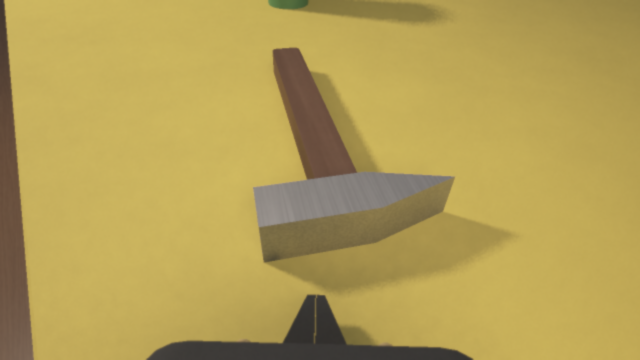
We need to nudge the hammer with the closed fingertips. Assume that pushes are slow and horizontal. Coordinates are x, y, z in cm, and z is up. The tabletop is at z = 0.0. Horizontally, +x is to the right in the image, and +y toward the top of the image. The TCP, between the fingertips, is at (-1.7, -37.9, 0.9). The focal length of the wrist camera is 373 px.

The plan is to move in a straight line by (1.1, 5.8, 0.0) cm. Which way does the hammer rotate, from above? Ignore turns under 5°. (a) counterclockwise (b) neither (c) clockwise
b

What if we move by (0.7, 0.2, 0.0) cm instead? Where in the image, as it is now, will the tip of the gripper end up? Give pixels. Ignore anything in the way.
(334, 295)
